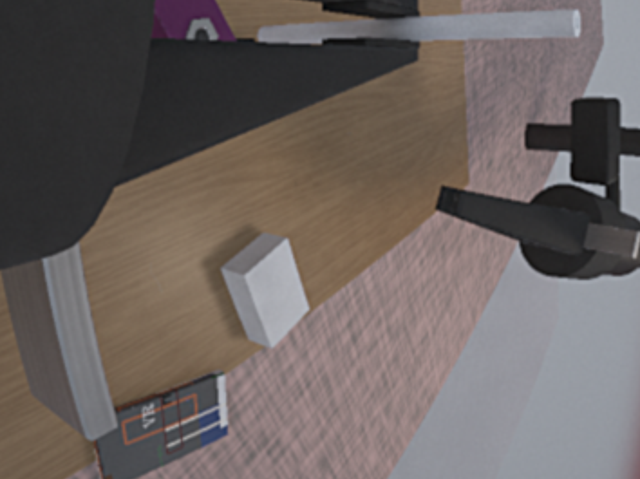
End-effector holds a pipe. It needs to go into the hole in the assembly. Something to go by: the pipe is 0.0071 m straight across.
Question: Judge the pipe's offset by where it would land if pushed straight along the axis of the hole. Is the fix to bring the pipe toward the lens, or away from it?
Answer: Toward the lens, 5 mm.

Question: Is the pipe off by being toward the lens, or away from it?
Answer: Away from the lens, 5 mm.

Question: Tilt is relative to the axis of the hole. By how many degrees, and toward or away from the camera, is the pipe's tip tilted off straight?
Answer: 5 degrees, away from the camera.
